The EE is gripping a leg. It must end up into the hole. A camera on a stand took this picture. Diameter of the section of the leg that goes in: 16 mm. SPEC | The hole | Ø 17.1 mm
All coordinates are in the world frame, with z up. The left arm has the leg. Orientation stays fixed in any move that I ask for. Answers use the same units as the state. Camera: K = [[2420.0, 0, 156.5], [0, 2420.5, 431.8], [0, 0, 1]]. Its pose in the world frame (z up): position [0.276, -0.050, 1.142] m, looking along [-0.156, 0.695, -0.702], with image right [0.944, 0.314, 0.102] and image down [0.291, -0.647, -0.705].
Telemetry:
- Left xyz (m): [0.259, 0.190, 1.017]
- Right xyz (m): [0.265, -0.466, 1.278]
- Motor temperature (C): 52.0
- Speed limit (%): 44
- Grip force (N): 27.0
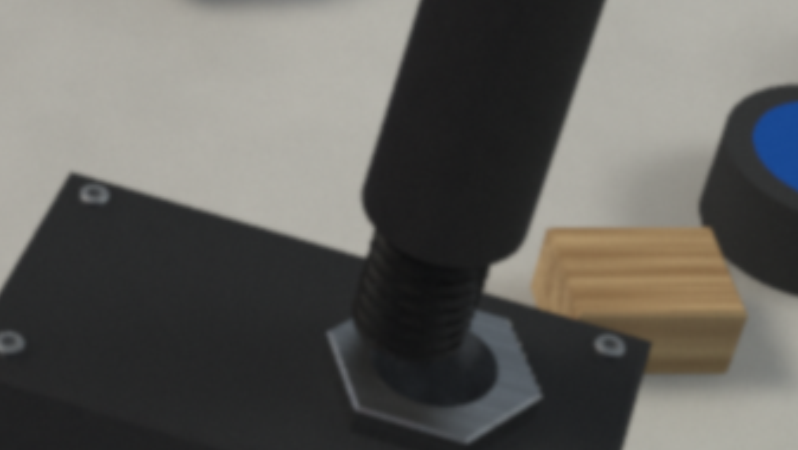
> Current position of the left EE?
[0.259, 0.190, 1.017]

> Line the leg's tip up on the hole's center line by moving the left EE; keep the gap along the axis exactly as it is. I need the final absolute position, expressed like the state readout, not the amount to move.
[0.264, 0.188, 1.017]
